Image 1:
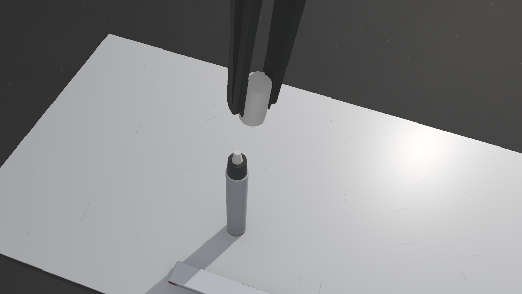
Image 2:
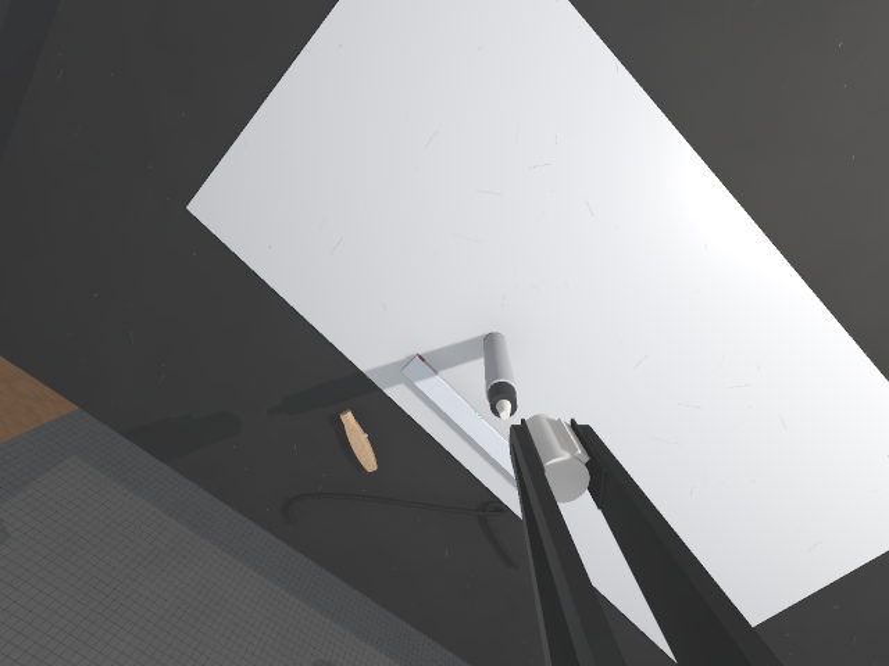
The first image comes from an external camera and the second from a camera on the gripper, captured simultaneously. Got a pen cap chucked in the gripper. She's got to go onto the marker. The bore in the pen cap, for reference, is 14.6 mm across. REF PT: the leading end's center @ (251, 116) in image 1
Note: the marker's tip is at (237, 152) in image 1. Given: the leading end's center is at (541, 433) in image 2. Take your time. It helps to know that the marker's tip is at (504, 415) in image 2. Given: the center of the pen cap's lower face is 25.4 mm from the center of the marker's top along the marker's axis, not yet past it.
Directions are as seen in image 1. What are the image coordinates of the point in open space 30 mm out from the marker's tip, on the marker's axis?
(237, 124)
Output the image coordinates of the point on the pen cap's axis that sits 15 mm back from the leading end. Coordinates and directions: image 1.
(254, 99)
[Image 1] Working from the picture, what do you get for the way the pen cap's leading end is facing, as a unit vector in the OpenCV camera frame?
[-0.13, 0.58, 0.81]
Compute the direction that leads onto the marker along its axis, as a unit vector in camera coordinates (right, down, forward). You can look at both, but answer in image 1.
[-0.05, 0.56, 0.83]
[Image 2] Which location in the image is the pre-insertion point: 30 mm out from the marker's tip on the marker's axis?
(510, 451)
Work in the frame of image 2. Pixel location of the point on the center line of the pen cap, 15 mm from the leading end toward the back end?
(551, 455)
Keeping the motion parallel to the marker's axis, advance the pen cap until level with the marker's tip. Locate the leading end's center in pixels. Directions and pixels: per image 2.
(532, 405)
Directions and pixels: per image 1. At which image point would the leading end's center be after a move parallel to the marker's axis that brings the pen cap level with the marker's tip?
(250, 140)
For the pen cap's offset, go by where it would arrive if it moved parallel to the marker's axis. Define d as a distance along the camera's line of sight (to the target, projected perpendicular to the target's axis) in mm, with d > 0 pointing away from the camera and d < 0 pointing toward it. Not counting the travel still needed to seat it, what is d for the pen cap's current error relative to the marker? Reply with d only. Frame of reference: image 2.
-2.4
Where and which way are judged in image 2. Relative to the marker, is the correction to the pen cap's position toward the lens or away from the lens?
Away from the lens
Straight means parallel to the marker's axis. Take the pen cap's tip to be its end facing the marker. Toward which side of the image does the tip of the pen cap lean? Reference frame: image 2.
Left
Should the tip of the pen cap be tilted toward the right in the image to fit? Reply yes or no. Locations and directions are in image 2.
yes
